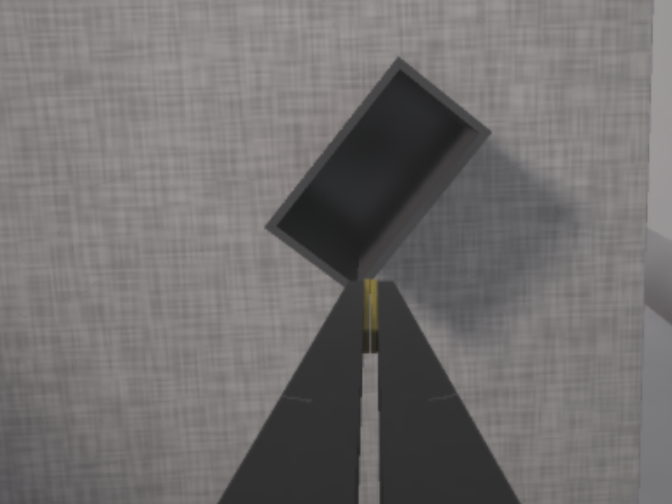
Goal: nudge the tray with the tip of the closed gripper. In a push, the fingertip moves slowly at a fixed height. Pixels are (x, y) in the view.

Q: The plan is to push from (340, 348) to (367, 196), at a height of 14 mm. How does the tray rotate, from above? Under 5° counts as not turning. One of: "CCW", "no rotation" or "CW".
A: no rotation
